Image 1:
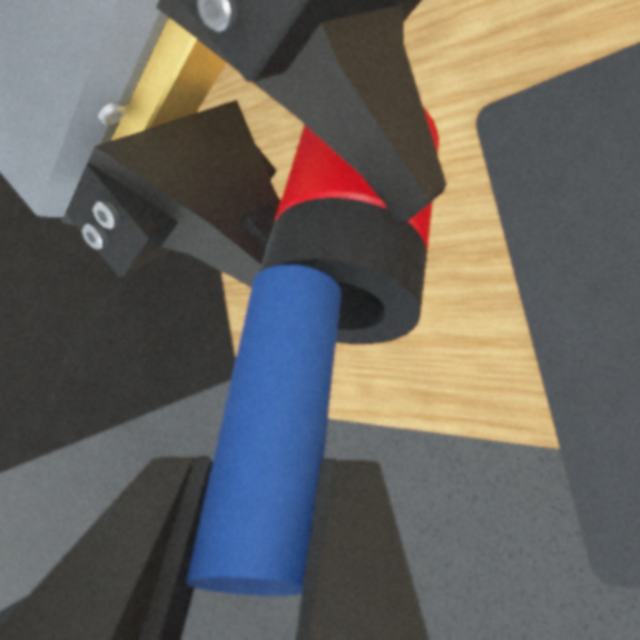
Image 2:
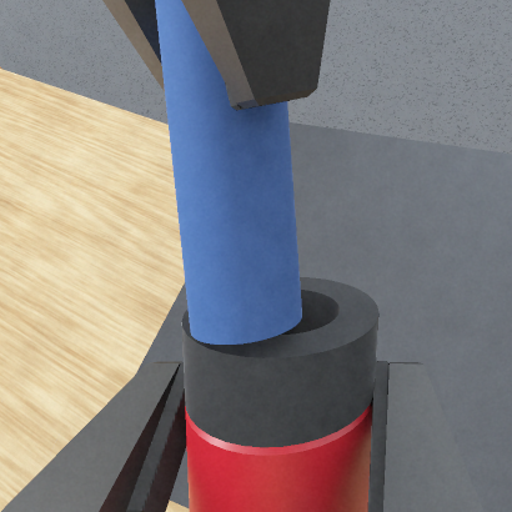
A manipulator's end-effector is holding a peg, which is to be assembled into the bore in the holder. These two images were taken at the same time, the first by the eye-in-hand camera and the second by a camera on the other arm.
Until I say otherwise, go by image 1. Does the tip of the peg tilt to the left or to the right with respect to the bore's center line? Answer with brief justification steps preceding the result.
Tip at (297, 291)
30 mm back along its center line: (264, 494)
If it were straight, that would be at (245, 495)
The difference has a component of 18.5 px to the right
At about 8.2 px/mm, that's 18.5 / 8.2 = 2.3 mm
Its back end leans asin(2.3 / 30) = 4° that way, so its tip points to the left
Answer: Left
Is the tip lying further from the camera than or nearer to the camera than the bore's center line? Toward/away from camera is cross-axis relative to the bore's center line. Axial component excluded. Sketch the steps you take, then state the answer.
Image 1: tip at (297, 291), bore at (337, 306)
Image 2: tip at (248, 321), bore at (284, 309)
Let g be the gap along the axis, d the offset away from image 1's camera, and s the offset to the right in image 1
s ≈ -6.8 mm
In image 1 it looks -1.1 mm out along the axis: 0.88 g + 0.48 d + 0.02 s = -1.1
In image 2 it looks -4.6 mm across the axis (right is positive): 0.99 d - 0.17 s = -4.6
Solving: g = 2.1 mm, d = -5.8 mm
Answer: Nearer
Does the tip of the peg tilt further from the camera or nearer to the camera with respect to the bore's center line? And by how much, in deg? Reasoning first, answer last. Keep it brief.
Tip at (297, 291)
30 mm back along its center line: (264, 494)
If it were straight, that would be at (245, 495)
The difference has a component of 3.1 px nearer to the camera
At about 1.61 px/mm, that's 3.1 / 1.61 = 1.9 mm
Its back end leans asin(1.9 / 30) = 4° that way, so its tip points further from the camera
Answer: 4° further
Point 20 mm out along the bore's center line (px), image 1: (314, 425)
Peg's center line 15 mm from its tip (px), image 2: (238, 205)
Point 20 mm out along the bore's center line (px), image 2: (285, 174)
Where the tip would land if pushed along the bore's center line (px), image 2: (248, 335)
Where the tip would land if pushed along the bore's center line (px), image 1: (299, 280)
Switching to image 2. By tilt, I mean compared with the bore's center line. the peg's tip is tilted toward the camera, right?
yes
